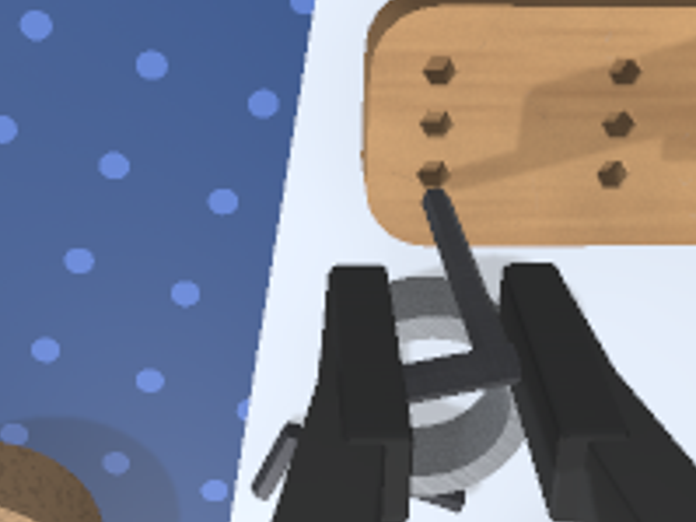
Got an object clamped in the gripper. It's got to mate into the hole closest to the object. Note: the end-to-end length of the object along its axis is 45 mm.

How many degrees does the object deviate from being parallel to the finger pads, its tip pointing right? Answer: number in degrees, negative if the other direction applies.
-3.3

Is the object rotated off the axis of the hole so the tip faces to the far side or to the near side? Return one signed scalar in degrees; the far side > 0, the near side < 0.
-2.9

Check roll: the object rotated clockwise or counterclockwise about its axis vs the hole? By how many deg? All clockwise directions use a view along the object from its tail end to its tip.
Can't tell exactly from this view: probably between 7.0 degrees clockwise and 26.0 degrees counterclockwise. A closer look or another angle would help.

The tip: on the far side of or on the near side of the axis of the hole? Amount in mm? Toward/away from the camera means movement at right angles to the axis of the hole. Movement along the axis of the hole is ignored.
2 mm to the far side

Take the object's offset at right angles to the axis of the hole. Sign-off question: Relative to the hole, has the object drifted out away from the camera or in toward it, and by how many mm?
Out away from the camera, 2 mm

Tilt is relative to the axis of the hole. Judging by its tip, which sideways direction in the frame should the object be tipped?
Right

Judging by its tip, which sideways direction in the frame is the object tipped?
Left
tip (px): (434, 198)
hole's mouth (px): (434, 174)
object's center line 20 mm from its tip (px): (460, 266)
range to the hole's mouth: 17.7 cm
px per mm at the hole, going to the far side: 4.8
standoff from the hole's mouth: 4 mm
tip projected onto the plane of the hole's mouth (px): (431, 186)
